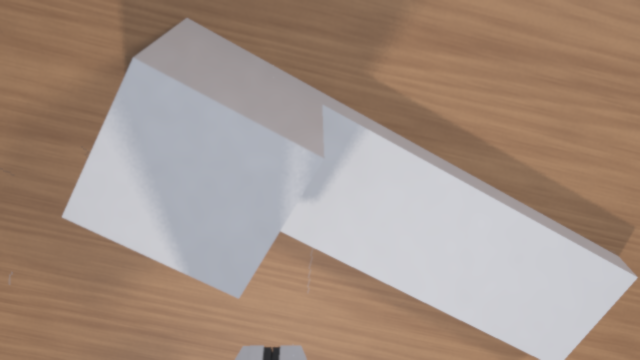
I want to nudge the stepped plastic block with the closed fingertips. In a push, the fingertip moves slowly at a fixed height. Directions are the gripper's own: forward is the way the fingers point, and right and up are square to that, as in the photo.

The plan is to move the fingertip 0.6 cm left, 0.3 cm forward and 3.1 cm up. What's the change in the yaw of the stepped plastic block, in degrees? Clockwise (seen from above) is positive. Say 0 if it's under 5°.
11

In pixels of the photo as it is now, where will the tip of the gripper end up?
(237, 241)

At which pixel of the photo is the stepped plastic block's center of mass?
(312, 185)

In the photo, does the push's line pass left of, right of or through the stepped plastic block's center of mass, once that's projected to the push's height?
Left of it

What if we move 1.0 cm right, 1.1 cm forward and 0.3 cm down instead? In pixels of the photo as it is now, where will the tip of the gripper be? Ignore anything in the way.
(318, 335)
